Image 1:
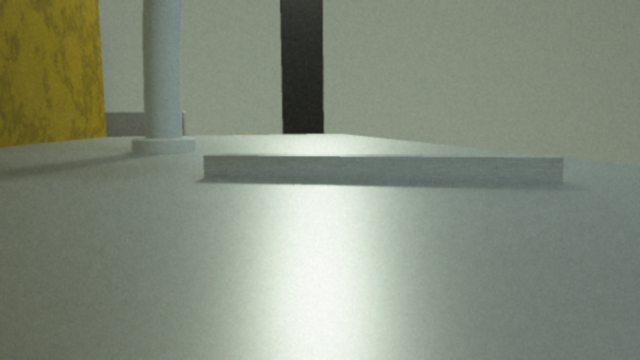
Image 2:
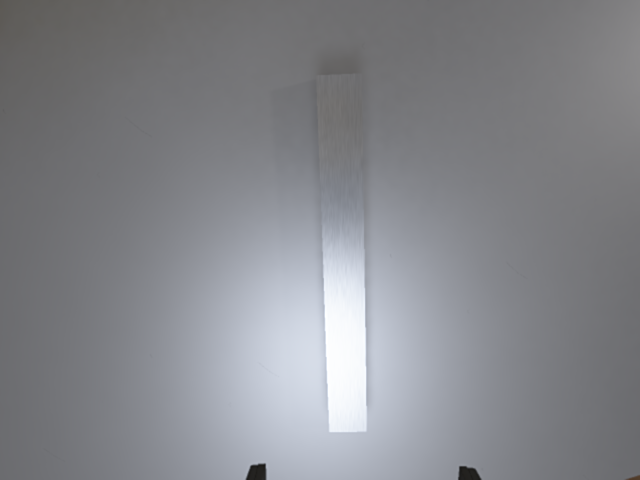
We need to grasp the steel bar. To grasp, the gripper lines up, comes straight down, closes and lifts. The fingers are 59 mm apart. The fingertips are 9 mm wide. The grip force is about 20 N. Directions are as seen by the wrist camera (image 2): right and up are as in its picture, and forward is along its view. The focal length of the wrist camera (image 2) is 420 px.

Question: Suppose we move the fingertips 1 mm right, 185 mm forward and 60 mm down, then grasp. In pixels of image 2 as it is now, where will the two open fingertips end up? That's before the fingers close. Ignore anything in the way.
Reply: [299, 416] and [378, 417]

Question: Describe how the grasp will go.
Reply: It swings in the fingers, since they grip too far from its center of mass.

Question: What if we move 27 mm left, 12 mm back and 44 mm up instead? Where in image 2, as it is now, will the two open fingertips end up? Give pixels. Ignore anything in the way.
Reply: [166, 342] and [375, 343]

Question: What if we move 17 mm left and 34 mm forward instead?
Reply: [235, 425] and [386, 427]
